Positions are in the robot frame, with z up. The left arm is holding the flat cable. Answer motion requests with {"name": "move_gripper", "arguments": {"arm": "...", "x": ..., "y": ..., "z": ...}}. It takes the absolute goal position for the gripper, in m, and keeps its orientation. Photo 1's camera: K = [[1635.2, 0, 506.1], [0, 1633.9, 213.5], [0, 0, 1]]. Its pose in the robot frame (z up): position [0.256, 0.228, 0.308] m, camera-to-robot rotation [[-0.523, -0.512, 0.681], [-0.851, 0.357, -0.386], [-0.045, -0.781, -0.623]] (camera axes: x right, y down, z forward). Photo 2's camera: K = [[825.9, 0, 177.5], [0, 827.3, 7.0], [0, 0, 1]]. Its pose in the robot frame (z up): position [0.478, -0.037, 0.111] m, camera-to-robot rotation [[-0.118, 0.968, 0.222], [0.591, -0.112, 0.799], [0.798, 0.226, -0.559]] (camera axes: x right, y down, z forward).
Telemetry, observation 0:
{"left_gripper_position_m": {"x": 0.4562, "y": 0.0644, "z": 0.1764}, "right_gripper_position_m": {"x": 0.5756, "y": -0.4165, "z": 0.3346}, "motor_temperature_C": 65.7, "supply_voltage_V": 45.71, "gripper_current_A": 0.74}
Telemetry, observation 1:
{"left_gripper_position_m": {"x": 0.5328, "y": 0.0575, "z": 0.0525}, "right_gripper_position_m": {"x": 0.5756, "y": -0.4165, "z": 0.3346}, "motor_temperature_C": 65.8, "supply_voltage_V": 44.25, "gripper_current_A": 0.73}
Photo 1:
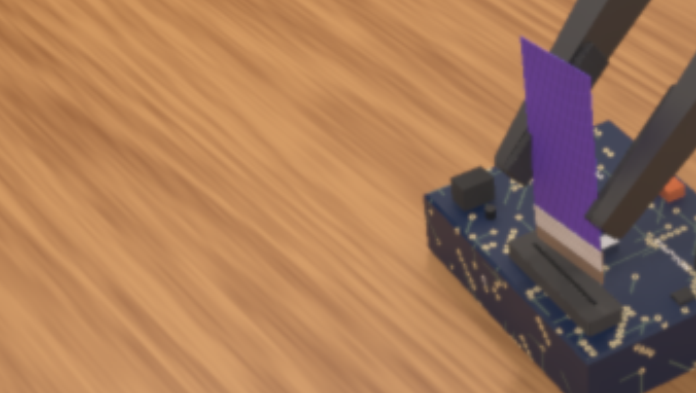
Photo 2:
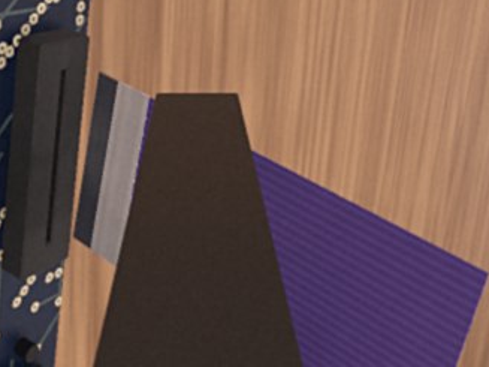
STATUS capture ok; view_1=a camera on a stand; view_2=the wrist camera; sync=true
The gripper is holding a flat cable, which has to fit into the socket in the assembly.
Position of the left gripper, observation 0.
{"x": 0.4562, "y": 0.0644, "z": 0.1764}
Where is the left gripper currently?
{"x": 0.5328, "y": 0.0575, "z": 0.0525}
